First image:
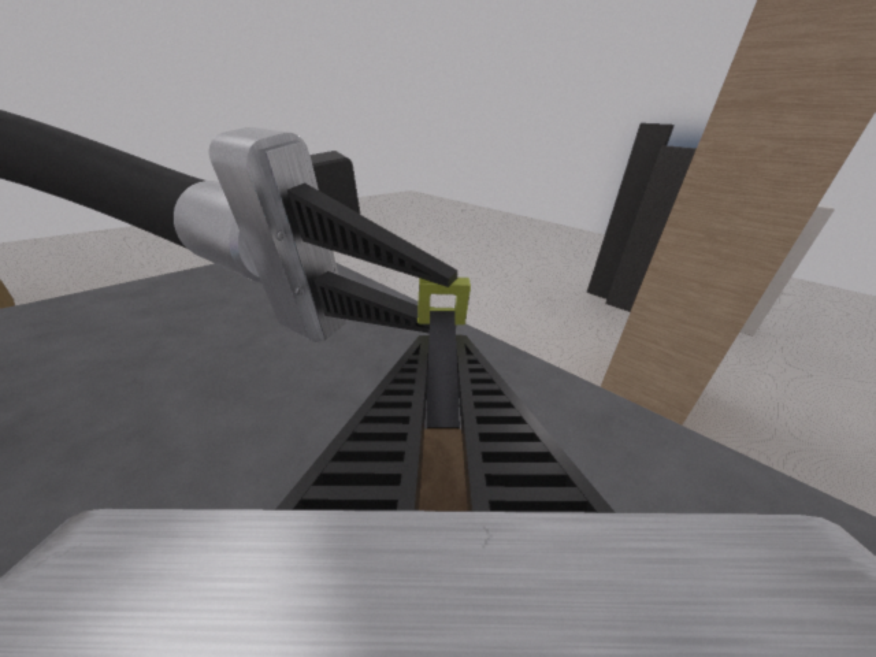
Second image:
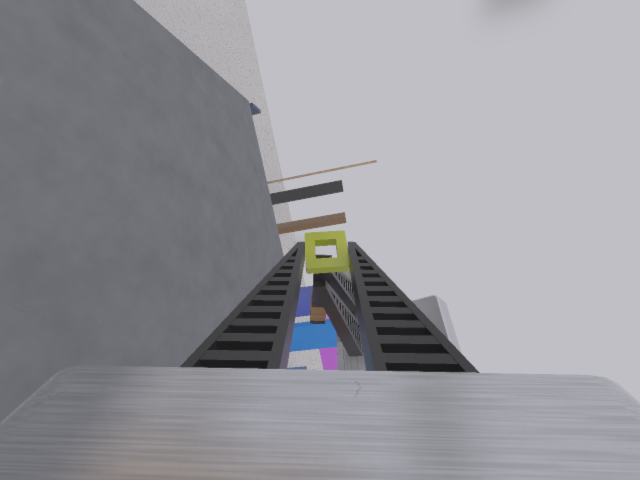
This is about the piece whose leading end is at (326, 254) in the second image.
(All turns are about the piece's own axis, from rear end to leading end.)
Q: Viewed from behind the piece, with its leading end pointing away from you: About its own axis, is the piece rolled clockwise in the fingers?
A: No
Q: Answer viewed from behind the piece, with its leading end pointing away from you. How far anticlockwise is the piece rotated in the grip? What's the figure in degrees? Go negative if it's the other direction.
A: 4
